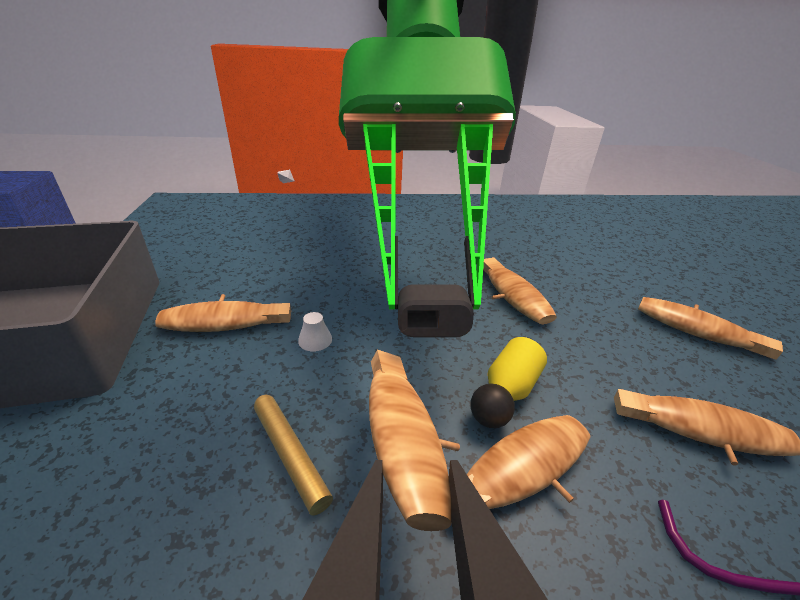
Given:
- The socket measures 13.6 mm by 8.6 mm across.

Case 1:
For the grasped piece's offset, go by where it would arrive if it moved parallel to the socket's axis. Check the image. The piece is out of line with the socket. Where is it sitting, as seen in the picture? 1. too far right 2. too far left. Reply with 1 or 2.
2
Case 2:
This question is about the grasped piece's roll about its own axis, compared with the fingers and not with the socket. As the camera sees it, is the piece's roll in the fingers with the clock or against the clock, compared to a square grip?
with the clock
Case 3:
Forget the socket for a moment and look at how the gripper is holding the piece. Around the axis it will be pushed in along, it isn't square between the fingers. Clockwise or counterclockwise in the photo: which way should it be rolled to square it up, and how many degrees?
counterclockwise, 27 degrees
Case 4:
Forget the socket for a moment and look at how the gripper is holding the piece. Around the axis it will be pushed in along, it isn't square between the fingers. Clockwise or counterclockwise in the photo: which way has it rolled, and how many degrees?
clockwise, 27 degrees
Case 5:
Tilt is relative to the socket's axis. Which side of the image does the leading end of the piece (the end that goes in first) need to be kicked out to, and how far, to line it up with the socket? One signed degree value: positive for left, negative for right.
-11°
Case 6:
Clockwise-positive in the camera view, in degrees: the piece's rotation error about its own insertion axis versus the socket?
27°
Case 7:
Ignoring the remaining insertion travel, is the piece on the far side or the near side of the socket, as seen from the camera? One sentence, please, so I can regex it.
It is on the far side.
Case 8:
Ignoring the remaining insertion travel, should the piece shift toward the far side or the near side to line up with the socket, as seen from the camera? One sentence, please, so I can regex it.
It should shift toward the near side.
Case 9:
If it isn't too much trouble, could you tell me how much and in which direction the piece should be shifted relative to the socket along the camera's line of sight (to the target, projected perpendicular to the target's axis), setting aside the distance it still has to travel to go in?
19.6 mm toward the camera
